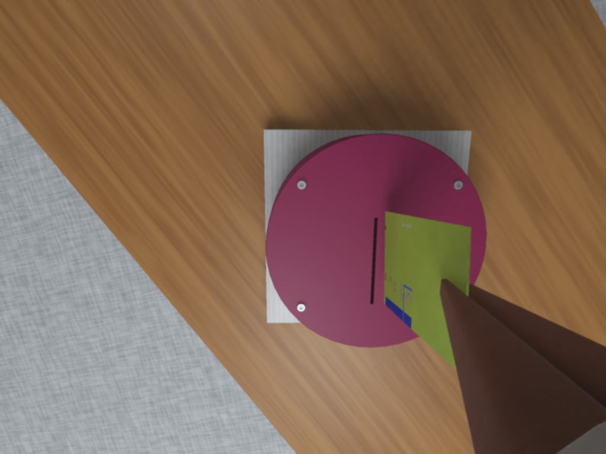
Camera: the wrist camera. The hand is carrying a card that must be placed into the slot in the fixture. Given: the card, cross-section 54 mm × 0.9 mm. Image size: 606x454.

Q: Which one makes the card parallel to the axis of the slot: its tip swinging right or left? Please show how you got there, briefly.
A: Tip at (385, 258)
50 mm back along its center line: (423, 279)
If it were straight, that would be at (412, 292)
The difference has a component of 10.5 px right
At about 2.23 px/mm, that's 10.5 / 2.23 = 4.7 mm
Its tail end leans asin(4.7 / 50) = 5° that way, so its tip points left
=> right

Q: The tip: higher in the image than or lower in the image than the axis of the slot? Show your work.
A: Tip at (385, 258), slot at (373, 261)
Gap along the axis ≈ 12.6 mm
Pushed straight in, it lands at (380, 252)
Its miss has a component of 9.9 px up in the image
Scale that way ≈ 1.58 px/mm
Offset = 9.9 / 1.58 = 6.3 mm
=> higher

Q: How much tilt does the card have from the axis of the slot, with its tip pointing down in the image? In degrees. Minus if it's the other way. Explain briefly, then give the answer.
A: Tip at (385, 258)
50 mm back along its center line: (423, 279)
If it were straight, that would be at (412, 292)
The difference has a component of 12.7 px up in the image
At about 2.12 px/mm, that's 12.7 / 2.12 = 6.0 mm
Its tail end leans asin(6.0 / 50) = 7° that way, so its tip points down in the image
=> 7

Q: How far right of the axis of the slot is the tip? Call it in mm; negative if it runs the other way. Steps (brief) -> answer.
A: Tip at (385, 258), slot at (373, 261)
Gap along the axis ≈ 12.6 mm
Pushed straight in, it lands at (380, 252)
Its miss has a component of 5.9 px right
Scale that way ≈ 1.64 px/mm
Offset = 5.9 / 1.64 = 3.6 mm
=> 3.6
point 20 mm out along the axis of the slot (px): (381, 273)
